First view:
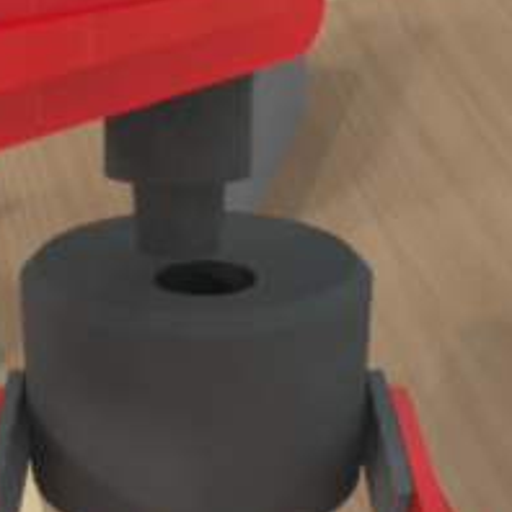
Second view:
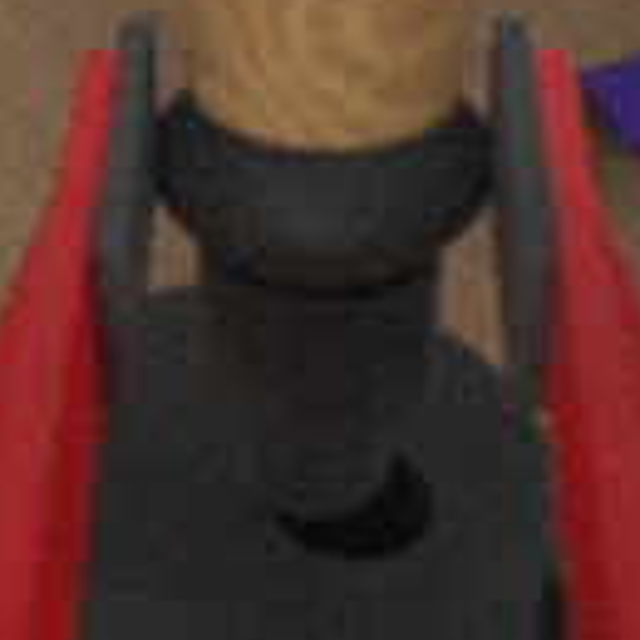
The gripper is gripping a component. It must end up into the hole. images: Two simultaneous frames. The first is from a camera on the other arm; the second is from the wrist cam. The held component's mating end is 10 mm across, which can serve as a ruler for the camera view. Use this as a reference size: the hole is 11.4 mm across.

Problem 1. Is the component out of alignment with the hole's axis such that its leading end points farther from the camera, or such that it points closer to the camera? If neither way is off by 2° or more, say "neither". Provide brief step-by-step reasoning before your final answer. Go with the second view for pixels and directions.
Leading end at [312, 472]
30 mm back along its center line: [324, 87]
If it were straight, that would be at [352, 109]
The difference has a component of 20.7 px farther from the camera
At about 8.78 px/mm, that's 20.7 / 8.78 = 2.4 mm
Its tail end leans asin(2.4 / 30) = 5° that way, so its leading end points closer to the camera
Answer: closer
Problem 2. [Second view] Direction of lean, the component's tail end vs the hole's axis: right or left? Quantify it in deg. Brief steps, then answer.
Leading end at [312, 472]
30 mm back along its center line: [324, 87]
If it were straight, that would be at [352, 109]
The difference has a component of 30.8 px left
At about 16.08 px/mm, that's 30.8 / 16.08 = 1.9 mm
Its tail end leans asin(1.9 / 30) = 4° that way, so its leading end points right
Answer: 4° left
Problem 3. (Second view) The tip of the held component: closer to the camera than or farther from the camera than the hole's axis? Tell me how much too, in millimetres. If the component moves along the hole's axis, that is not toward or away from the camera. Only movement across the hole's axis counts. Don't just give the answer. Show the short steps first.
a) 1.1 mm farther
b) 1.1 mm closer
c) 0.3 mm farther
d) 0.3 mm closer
The second view: leading end at [312, 472], hole at [349, 499]
The first view: leading end at [178, 248], hole at [204, 277]
Let g be the gap along the axis, d the offset away from the second view's camera, and s the offset to the right in the second view
s ≈ -2.7 mm
In the second view it looks 1.5 mm out along the axis: 0.73 g + 0.68 d + 0.01 s = 1.5
In the first view it looks -2.8 mm across the axis (right is positive): 0.63 d + 0.78 s = -2.8
Solving: g = 3.1 mm, d = -1.1 mm
Answer: b
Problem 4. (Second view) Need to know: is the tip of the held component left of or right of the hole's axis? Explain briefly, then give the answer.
Leading end at [312, 472], hole at [349, 499]
Gap along the axis ≈ 3.1 mm
Pushed straight in, it lands at [309, 505]
Its miss has a component of 39.6 px left
Scale that way ≈ 14.39 px/mm
Offset = 39.6 / 14.39 = 2.8 mm
Answer: left
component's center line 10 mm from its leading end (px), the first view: [178, 157]
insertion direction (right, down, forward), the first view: [0.00, 0.91, 0.41]
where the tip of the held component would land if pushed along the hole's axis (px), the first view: [178, 274]
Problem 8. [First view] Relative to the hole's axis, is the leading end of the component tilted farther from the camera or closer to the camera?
closer
